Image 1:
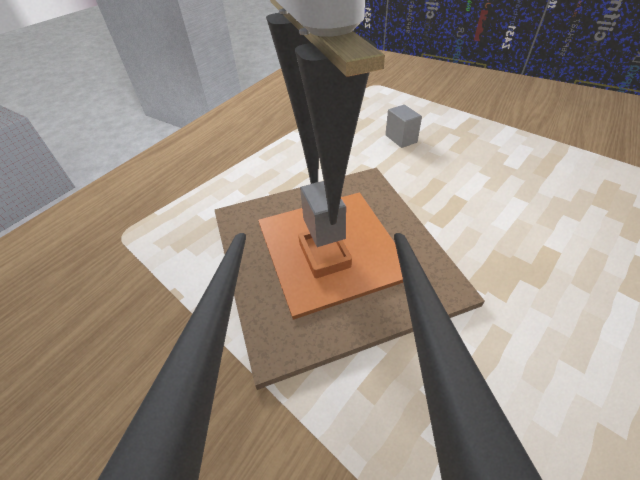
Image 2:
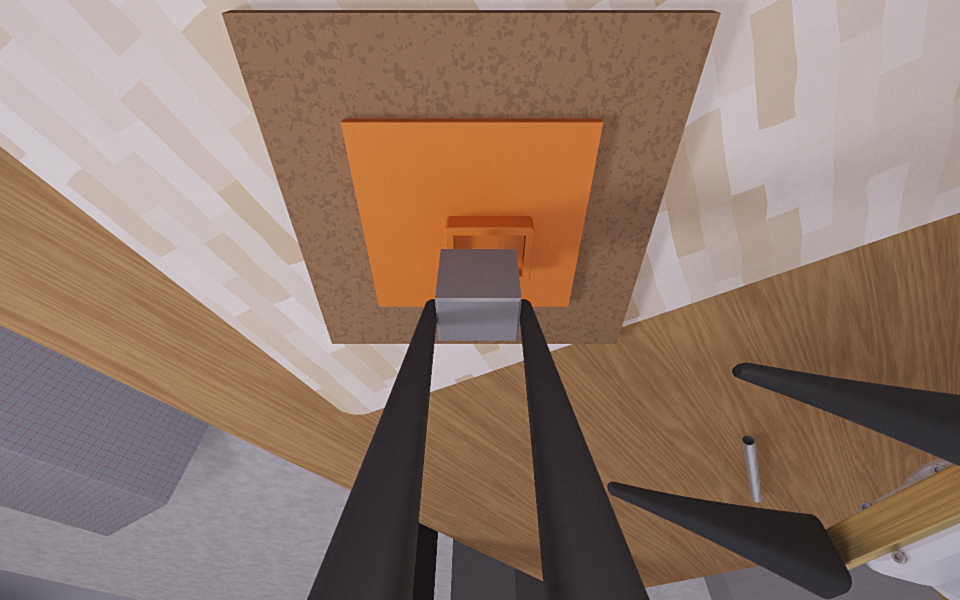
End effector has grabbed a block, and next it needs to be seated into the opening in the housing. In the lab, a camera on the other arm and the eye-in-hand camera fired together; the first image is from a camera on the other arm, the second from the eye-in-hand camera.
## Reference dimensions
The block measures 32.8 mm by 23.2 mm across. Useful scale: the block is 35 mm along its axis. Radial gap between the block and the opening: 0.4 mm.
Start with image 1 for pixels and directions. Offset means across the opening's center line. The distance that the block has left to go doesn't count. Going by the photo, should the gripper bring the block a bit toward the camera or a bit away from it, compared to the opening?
A bit toward the camera, 6 mm.
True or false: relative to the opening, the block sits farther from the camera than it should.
True
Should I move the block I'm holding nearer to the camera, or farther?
I should move it nearer.
